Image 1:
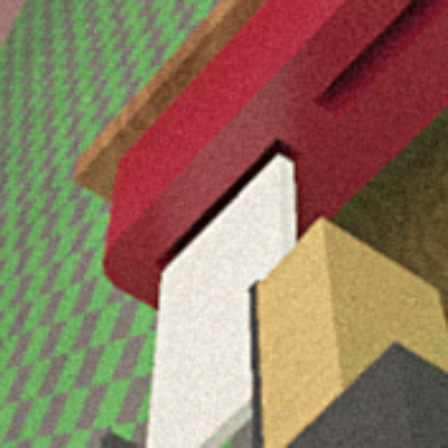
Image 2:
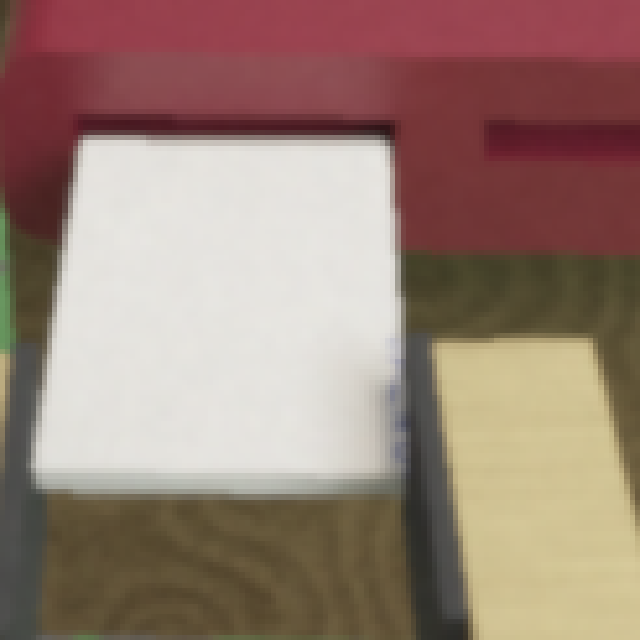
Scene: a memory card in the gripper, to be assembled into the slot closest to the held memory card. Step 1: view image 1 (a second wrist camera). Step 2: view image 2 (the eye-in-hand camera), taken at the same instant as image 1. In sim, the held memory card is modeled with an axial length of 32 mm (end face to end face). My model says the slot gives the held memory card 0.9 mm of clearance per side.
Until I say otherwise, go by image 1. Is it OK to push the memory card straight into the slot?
Yes. It's lined up and straight, so push it straight in.
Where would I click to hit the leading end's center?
(226, 218)
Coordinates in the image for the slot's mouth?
(226, 209)
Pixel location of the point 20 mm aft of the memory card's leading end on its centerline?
(222, 344)
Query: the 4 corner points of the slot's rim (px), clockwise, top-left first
(277, 137), (302, 153), (178, 277), (153, 263)
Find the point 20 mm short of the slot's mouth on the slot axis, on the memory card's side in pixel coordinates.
(221, 332)
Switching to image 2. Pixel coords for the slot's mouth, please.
(234, 136)
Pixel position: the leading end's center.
(235, 151)
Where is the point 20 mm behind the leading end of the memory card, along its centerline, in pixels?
(226, 342)
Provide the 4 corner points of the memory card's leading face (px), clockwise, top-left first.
(83, 139), (387, 142), (386, 164), (84, 160)
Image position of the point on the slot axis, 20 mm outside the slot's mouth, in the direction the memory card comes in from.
(223, 323)
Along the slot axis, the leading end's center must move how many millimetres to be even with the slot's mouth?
1.8 mm
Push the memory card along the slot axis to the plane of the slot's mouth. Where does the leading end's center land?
(236, 136)
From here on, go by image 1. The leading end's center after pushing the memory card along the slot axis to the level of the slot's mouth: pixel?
(226, 208)
